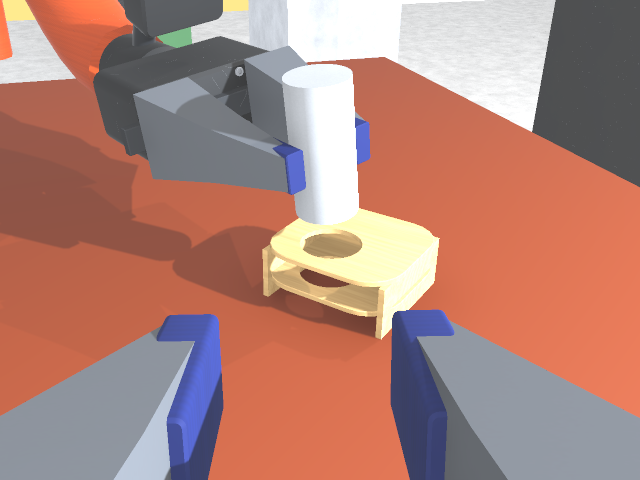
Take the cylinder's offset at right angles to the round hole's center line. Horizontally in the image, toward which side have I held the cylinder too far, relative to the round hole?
The left.
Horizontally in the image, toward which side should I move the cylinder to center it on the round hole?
The right.
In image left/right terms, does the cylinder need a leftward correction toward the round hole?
No
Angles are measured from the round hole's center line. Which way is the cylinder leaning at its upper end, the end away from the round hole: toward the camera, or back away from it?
Toward the camera
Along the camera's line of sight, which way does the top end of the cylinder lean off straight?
Toward the camera
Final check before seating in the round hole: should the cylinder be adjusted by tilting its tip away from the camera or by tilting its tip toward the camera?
It should be adjusted by tilting its tip 5° toward the camera.
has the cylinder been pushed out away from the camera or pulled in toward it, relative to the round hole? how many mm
pushed out away from the camera, 3 mm
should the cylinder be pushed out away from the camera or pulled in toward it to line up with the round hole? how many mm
pulled in toward the camera, 3 mm
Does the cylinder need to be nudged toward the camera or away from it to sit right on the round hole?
Toward it
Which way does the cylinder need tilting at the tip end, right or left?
Left
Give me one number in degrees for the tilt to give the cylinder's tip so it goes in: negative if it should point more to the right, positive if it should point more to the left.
+5°
